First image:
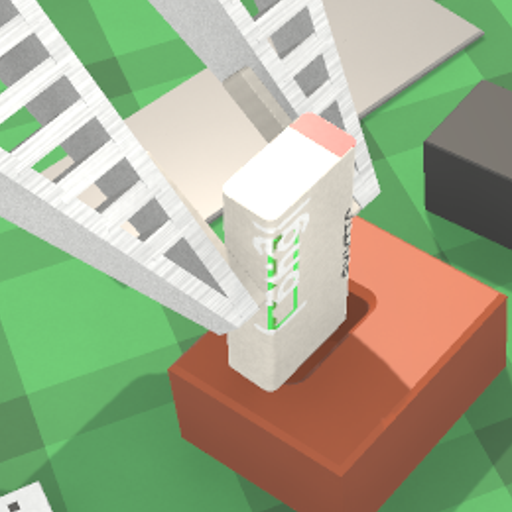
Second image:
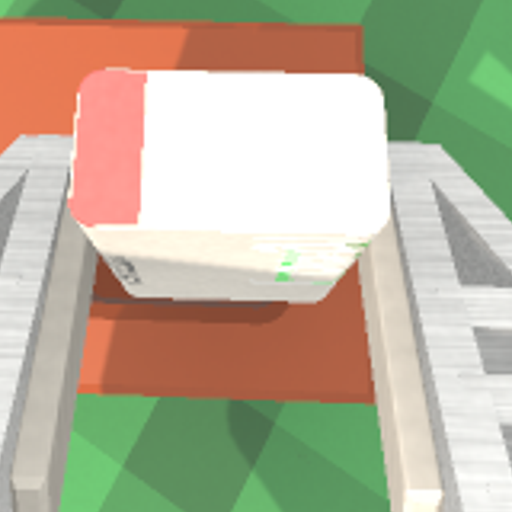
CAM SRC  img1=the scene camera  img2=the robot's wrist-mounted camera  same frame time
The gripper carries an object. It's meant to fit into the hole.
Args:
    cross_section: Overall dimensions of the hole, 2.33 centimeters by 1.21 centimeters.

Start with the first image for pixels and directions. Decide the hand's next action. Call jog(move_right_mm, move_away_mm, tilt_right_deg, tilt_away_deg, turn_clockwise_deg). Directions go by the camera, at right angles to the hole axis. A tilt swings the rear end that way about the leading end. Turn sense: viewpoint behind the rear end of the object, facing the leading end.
jog(3.9, 4.1, -4, 5, 0)
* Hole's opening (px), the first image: (308, 325)
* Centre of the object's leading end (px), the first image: (287, 338)
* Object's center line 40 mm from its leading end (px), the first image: (289, 195)
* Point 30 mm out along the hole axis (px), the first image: (295, 211)
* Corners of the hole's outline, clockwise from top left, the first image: (240, 351), (323, 271), (374, 300), (292, 382)
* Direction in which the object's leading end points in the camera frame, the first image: [-0.07, 0.64, 0.76]
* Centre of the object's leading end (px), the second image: (226, 244)
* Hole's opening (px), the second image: (174, 244)
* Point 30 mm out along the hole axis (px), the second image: (158, 238)
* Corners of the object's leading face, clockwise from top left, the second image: (127, 189), (325, 194), (329, 302), (122, 297)
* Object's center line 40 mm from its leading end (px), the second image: (228, 170)
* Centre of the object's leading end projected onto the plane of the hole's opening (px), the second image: (226, 245)
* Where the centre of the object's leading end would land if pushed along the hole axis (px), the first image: (288, 345)
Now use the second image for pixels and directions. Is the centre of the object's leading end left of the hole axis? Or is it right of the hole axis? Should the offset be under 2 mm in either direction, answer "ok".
Right
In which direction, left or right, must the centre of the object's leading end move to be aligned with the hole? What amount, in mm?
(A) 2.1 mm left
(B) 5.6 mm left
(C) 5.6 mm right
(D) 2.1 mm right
B
